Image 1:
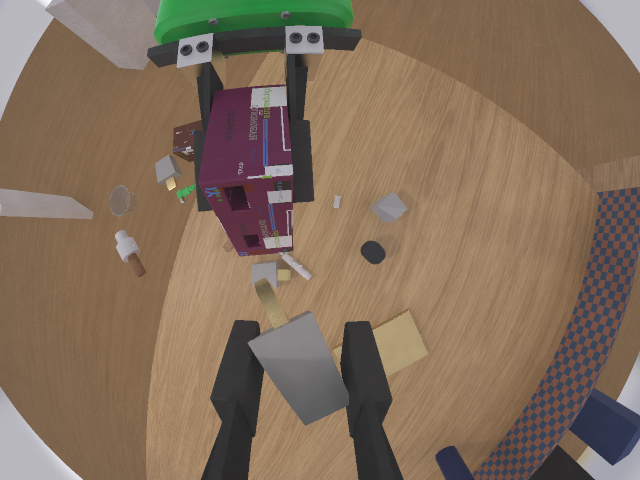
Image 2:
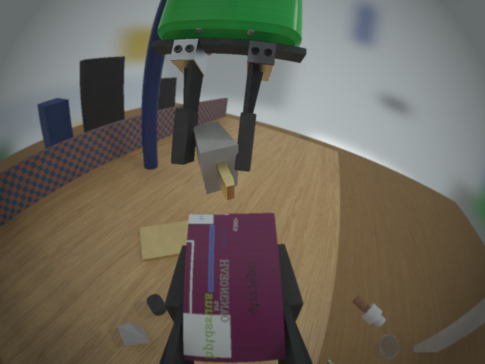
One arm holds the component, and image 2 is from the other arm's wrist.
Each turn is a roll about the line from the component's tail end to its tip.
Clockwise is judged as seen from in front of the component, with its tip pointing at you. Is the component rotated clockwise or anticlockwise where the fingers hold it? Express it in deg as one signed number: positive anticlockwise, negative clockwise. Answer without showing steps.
3
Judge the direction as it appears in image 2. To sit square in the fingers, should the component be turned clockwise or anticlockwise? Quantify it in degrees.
3 degrees clockwise
